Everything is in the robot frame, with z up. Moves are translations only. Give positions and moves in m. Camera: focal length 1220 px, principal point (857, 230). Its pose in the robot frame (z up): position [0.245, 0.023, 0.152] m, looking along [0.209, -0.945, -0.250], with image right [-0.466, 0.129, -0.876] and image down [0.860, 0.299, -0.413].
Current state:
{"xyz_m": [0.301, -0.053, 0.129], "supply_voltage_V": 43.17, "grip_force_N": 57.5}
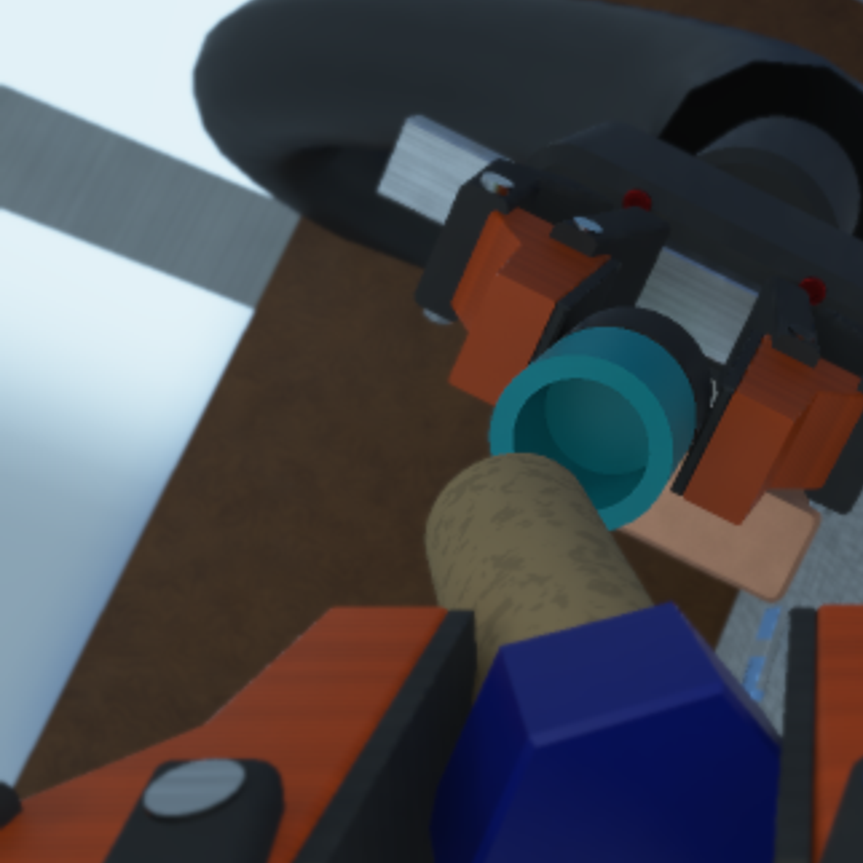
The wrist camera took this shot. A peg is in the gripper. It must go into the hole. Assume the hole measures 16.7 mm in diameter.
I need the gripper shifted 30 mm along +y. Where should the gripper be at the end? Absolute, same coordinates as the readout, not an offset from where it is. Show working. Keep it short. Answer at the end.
Now at [0.301, -0.053, 0.129]
Move by [0.000, 0.030, 0.000]
x: 0.301 + 0.000 = 0.301
y: -0.053 + 0.030 = -0.023
z: 0.129 + 0.000 = 0.129
Answer: [0.301, -0.023, 0.129]

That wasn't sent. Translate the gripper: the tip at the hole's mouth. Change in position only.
[0.000, -0.023, -0.006]

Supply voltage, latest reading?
43.17 V
